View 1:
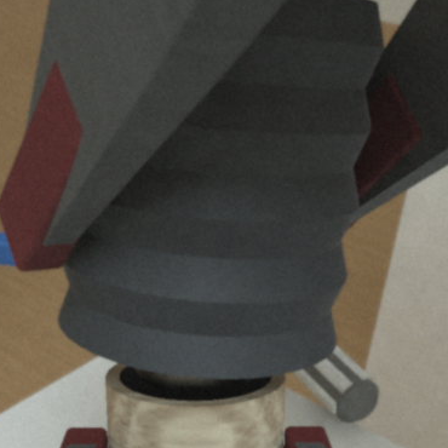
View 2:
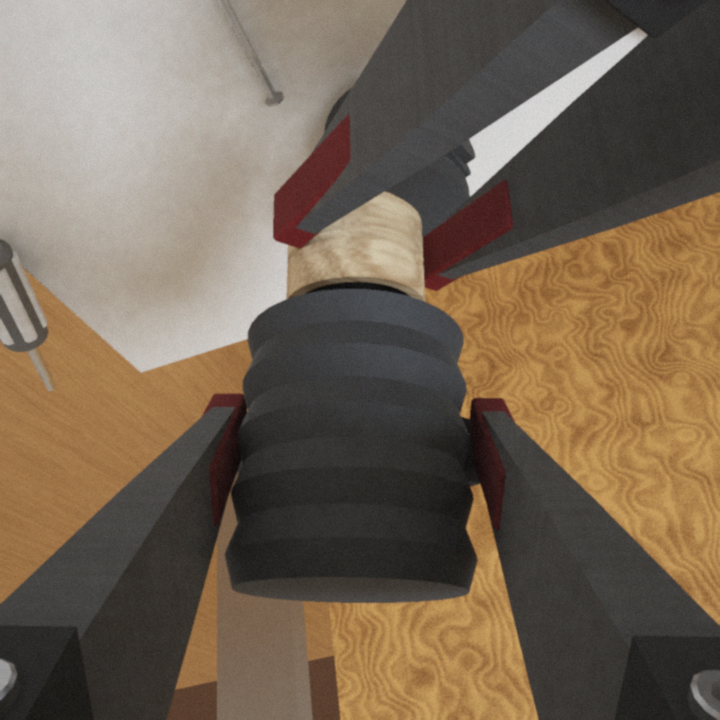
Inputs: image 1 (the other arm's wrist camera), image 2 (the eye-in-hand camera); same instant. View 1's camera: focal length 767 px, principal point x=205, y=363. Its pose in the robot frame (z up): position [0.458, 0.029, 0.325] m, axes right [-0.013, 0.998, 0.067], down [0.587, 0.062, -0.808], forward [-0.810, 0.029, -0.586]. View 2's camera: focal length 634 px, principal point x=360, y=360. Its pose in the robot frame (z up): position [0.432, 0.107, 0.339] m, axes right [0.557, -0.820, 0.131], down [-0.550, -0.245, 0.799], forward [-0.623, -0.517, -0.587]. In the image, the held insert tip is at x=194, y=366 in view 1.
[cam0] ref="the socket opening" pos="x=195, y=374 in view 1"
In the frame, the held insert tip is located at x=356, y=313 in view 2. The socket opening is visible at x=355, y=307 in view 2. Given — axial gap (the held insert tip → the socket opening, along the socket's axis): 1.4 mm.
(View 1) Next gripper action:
Tilt the held insert's tail end 5 deg to the left and 5 deg further from the camera, pivoting on its tip. Then guide it straight in.
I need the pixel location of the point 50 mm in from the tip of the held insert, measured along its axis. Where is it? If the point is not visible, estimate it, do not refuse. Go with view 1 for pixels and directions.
x=219, y=83
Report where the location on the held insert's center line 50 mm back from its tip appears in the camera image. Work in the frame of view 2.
x=351, y=522
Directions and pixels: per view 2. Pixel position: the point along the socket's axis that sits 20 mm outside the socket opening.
x=356, y=387
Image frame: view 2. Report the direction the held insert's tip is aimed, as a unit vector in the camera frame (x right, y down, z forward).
[0.01, -0.90, 0.44]
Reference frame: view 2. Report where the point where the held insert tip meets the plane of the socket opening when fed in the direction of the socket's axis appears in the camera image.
x=356, y=308
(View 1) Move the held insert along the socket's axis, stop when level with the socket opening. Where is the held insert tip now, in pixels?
x=194, y=374
